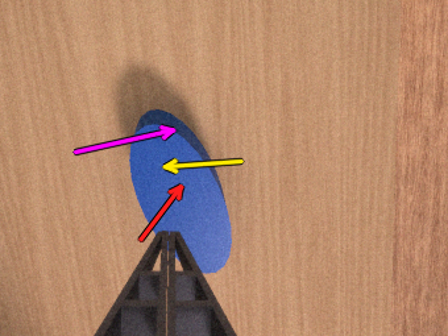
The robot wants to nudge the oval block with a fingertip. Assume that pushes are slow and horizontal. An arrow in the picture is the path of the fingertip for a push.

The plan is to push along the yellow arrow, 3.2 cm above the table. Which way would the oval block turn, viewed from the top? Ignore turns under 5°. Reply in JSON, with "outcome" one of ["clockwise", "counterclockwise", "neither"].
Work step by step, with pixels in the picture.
The push goes from (241, 161) to (165, 166).
In the picture, it goes mostly left.
The center of mass is at (181, 190). Projected to the push's height, it's at (182, 197).
The push's line passes above the center of mass.
Pushing left, above the center of mass, turns it counterclockwise.
Answer: {"outcome": "counterclockwise"}
